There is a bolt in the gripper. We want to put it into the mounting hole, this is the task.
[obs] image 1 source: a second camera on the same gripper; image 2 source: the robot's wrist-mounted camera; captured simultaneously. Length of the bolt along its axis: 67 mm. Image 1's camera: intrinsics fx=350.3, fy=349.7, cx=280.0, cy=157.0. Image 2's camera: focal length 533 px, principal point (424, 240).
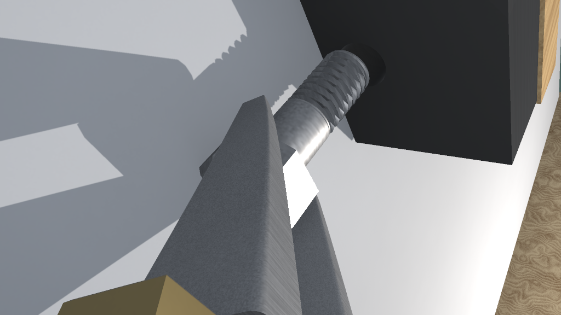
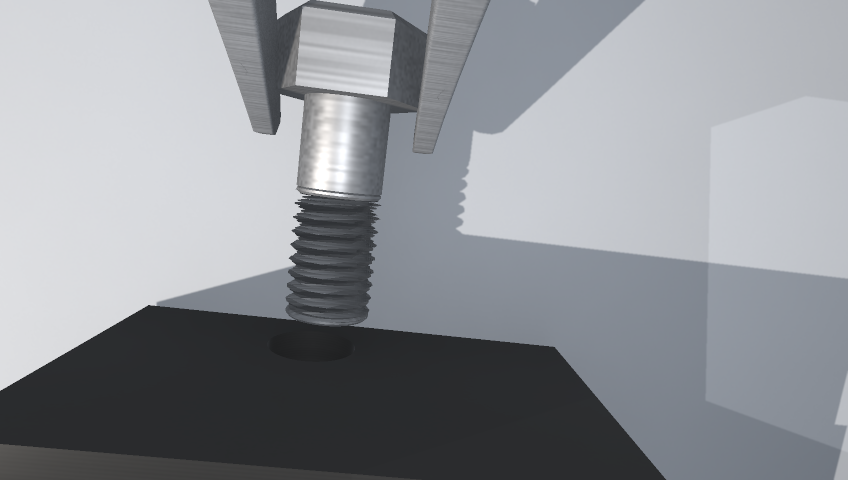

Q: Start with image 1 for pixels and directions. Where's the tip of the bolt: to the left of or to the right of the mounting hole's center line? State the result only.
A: Left
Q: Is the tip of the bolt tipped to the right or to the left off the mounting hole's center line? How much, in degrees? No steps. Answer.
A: 1 deg right
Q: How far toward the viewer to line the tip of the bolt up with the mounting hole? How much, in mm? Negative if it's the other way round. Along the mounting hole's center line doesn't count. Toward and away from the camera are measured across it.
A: -0.5
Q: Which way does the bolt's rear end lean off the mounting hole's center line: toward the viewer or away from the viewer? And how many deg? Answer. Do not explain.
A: 1 deg away
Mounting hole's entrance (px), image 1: (361, 65)
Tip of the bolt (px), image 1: (347, 70)
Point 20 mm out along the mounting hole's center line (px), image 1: (336, 97)
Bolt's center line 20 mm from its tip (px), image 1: (319, 104)
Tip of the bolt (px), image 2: (327, 314)
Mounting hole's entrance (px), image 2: (311, 345)
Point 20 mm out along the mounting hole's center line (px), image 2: (319, 262)
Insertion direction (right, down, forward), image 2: [-0.12, 0.98, 0.14]
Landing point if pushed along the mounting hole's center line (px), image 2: (324, 343)
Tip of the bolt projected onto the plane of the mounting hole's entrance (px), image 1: (355, 59)
